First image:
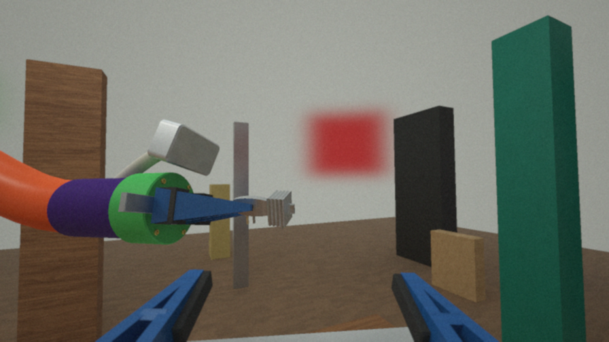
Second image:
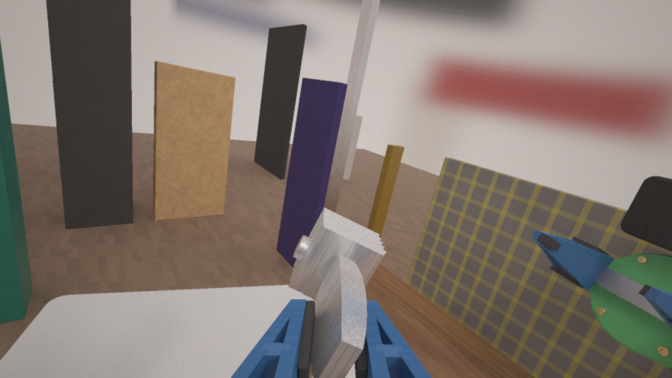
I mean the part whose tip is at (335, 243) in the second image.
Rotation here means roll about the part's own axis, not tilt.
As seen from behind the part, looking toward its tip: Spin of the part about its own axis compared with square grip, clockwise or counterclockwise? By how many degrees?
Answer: 26° clockwise
